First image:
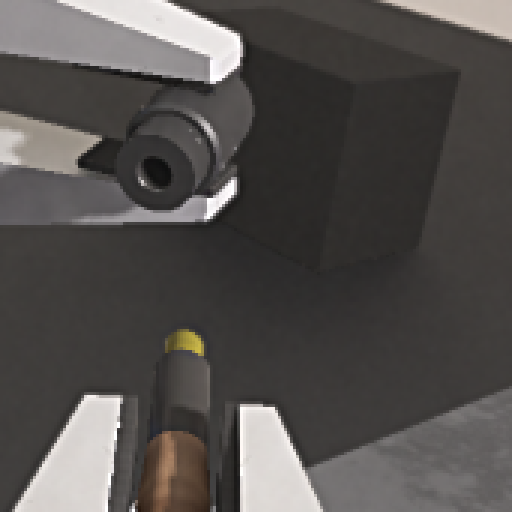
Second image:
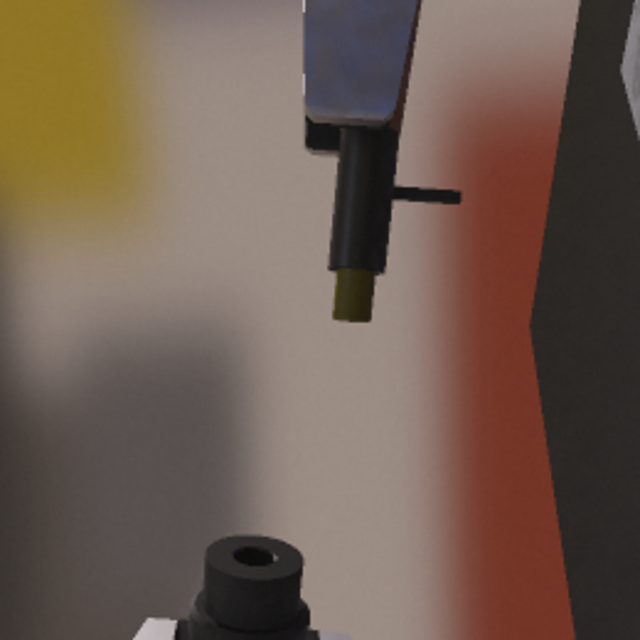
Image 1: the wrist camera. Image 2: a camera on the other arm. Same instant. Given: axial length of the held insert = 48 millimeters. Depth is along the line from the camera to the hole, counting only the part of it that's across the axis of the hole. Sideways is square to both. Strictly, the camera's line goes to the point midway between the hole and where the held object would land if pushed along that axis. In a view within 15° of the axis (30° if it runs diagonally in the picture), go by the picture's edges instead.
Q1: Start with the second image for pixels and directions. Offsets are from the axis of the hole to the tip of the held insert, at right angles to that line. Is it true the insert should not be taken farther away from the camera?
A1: Yes

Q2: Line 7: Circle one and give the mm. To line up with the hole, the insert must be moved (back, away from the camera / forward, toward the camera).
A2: Forward, toward the camera, 13 mm

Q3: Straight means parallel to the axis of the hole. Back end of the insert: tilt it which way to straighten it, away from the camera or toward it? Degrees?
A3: Toward the camera, 16°

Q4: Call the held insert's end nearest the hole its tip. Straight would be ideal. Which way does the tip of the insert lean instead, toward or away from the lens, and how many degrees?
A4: Toward the lens, 16°

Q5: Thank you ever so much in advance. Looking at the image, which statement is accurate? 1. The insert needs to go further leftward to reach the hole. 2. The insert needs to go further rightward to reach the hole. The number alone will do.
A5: 1
